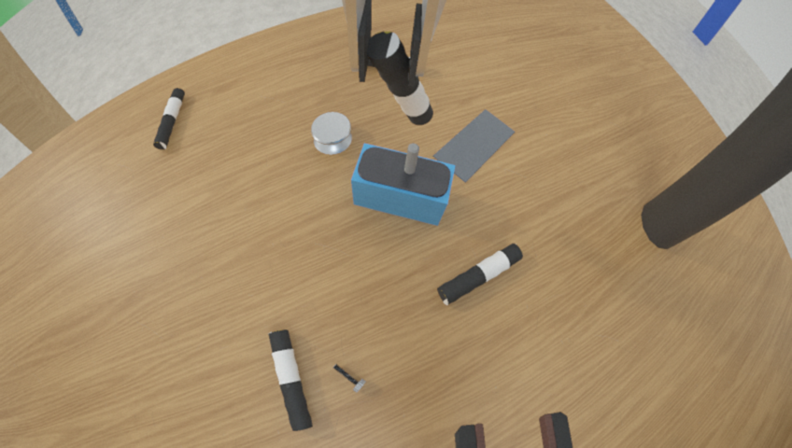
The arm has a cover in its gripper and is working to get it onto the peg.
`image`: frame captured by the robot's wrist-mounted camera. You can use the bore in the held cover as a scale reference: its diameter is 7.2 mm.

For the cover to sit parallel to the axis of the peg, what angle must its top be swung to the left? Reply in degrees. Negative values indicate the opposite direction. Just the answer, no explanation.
-17.0

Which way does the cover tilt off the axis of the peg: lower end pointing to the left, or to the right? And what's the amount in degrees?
right, 17.0°

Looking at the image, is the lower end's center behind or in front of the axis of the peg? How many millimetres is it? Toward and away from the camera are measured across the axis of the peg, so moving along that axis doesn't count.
behind, 4.7 mm

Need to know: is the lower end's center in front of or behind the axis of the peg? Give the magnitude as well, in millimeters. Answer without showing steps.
behind, 4.7 mm

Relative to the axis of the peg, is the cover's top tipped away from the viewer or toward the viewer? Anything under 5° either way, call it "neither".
toward

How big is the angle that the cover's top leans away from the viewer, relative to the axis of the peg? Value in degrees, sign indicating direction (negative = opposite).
-18.3

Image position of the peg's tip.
[413, 147]

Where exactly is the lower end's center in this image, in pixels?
[420, 114]

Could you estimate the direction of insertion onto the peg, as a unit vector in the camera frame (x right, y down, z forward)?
[-0.06, 0.38, 0.92]

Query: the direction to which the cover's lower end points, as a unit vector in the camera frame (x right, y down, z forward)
[0.28, 0.13, 0.95]

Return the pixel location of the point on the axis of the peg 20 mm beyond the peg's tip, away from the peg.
[417, 125]

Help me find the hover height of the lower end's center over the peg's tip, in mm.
24.2 mm

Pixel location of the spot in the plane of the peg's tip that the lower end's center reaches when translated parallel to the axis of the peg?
[415, 140]

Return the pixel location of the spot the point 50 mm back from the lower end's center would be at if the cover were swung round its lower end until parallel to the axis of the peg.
[434, 39]

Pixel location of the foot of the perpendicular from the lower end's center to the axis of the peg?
[418, 120]
